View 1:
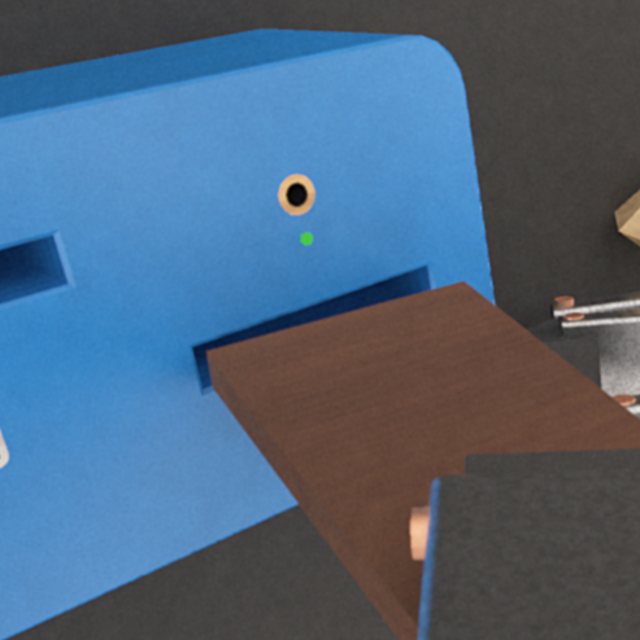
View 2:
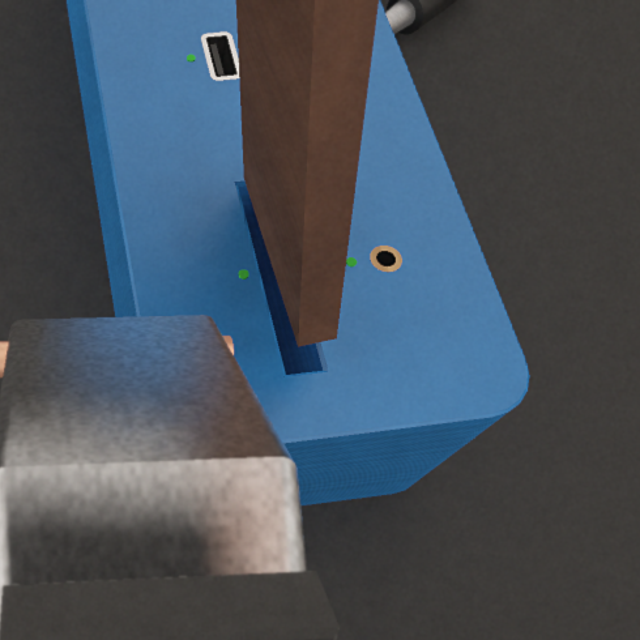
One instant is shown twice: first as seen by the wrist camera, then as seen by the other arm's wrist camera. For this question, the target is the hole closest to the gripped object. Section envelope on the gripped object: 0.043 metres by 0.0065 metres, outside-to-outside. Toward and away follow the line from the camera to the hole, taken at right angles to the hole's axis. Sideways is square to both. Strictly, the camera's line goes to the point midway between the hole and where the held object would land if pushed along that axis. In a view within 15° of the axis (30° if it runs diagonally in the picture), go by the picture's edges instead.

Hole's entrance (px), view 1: [323, 324]
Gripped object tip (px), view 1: [343, 331]
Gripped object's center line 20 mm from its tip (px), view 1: [400, 388]
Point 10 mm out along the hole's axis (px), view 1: [357, 337]
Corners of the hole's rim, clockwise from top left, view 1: [193, 348], [429, 265], [435, 303], [204, 390]
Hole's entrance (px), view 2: [278, 270]
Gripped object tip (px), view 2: [286, 252]
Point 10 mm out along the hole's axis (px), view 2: [290, 239]
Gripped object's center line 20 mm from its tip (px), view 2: [287, 166]
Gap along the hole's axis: 6.1 mm
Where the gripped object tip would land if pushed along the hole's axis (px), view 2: [279, 270]
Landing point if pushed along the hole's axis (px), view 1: [323, 324]
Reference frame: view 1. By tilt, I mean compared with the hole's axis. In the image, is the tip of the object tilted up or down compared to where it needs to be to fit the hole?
up
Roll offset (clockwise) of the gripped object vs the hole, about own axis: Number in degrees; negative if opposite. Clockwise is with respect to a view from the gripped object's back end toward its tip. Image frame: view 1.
0
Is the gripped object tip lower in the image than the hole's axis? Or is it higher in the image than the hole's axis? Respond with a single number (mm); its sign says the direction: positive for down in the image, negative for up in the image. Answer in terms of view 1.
0.0
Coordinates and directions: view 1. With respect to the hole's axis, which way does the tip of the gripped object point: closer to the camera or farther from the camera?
Farther
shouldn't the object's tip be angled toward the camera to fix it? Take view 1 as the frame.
yes
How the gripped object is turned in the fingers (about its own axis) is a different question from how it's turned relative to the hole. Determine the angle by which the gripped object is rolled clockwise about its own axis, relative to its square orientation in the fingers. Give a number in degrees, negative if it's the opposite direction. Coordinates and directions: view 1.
0
